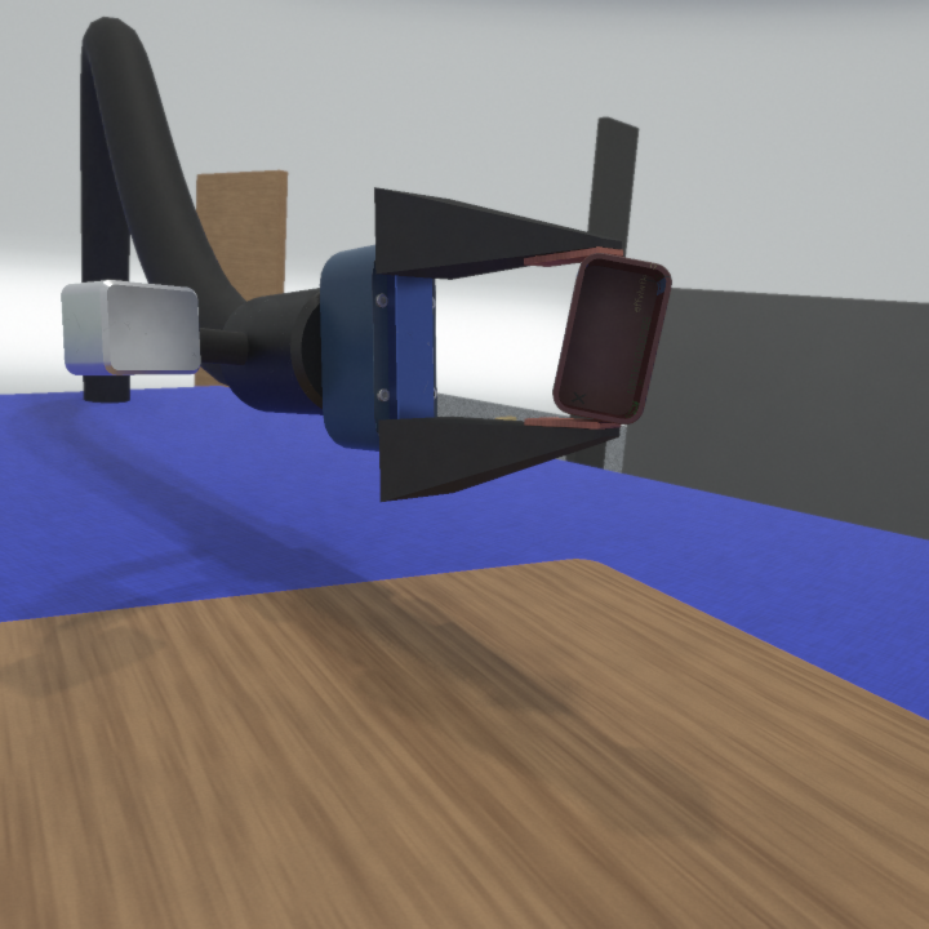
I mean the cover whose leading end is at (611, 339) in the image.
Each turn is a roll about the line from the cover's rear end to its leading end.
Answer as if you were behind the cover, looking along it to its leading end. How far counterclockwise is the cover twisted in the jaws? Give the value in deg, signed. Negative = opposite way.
12
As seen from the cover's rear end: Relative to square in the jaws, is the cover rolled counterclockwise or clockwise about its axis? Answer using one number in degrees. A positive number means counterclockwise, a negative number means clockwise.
12
